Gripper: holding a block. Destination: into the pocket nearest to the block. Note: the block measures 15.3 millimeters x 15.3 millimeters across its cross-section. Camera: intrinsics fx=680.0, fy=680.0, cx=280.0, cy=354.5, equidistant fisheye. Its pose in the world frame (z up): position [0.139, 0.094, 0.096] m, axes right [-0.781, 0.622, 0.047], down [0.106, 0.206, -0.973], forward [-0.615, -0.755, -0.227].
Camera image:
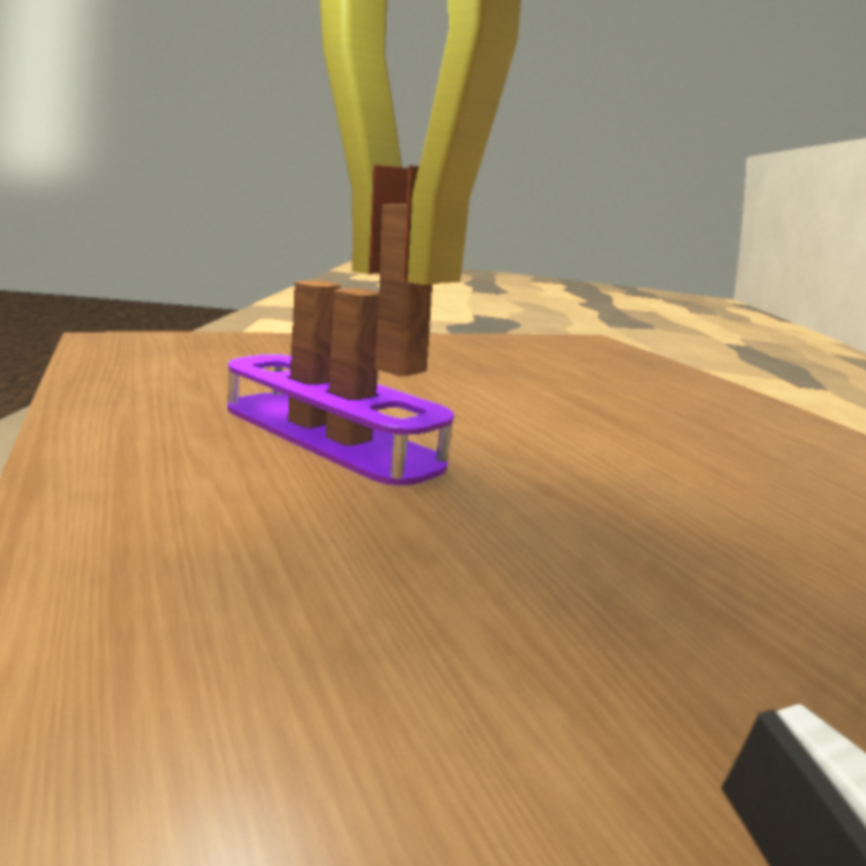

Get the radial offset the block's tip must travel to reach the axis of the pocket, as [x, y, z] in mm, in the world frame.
[-0.5, 0.0, 0.0]
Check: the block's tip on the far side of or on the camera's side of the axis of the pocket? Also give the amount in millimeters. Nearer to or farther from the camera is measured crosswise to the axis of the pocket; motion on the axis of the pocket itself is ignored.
Unclear from this view: somewhere between 5.0 mm to the camera's side and 5.0 mm to the far side. I'd look again from closer, or from another side.
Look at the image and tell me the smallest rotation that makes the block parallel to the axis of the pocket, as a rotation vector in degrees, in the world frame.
[0, -2, 0]
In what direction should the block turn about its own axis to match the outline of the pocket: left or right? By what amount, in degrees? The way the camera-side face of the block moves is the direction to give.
0°
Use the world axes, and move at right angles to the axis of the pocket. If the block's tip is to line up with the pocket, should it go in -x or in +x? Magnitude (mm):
0.5 mm -x
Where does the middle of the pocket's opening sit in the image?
(398, 409)
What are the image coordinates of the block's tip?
(401, 369)
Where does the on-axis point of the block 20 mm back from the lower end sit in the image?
(404, 315)
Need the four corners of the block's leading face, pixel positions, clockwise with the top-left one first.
(371, 368), (399, 361), (430, 370), (402, 377)
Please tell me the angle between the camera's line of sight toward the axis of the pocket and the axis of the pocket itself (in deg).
73
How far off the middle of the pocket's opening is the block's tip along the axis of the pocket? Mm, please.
15.2 mm
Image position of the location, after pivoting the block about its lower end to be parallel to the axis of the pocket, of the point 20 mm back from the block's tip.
(405, 315)
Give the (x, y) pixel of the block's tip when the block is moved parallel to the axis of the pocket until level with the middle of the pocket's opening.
(397, 409)
